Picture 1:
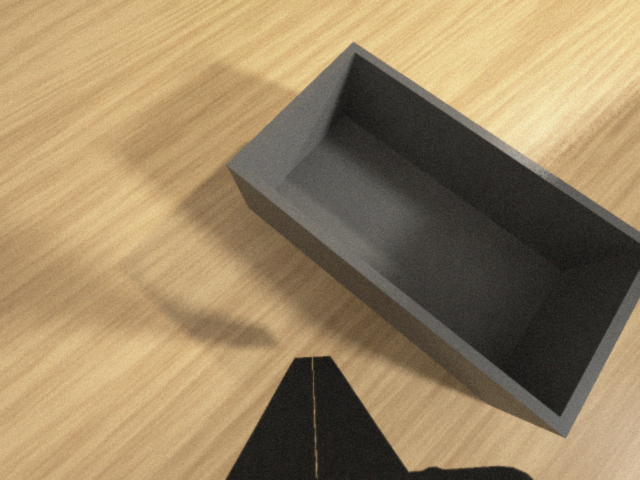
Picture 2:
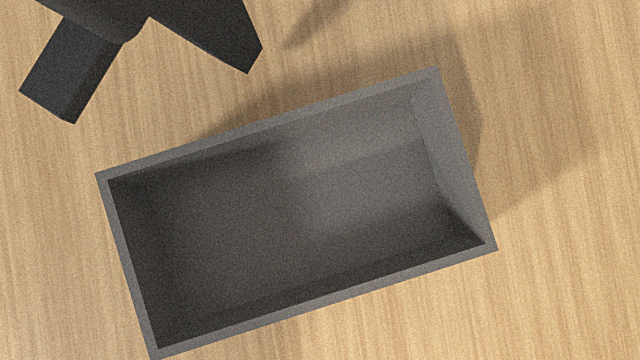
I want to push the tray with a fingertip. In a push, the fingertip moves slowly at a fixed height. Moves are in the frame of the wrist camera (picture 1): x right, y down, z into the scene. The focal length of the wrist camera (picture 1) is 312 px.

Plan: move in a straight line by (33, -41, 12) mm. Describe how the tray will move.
It slides along with almost no turn.
